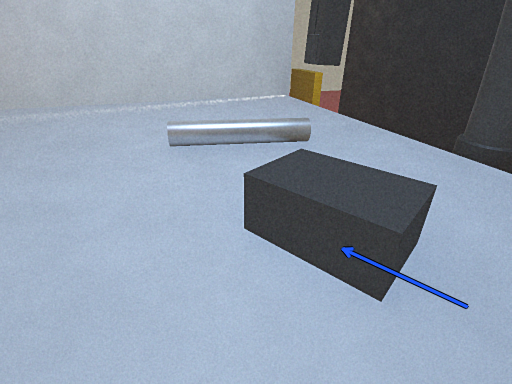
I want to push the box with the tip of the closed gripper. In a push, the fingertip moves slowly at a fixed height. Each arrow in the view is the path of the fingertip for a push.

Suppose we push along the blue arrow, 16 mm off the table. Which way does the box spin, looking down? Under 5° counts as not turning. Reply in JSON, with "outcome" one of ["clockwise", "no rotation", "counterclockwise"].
{"outcome": "clockwise"}

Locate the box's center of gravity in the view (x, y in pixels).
(332, 208)
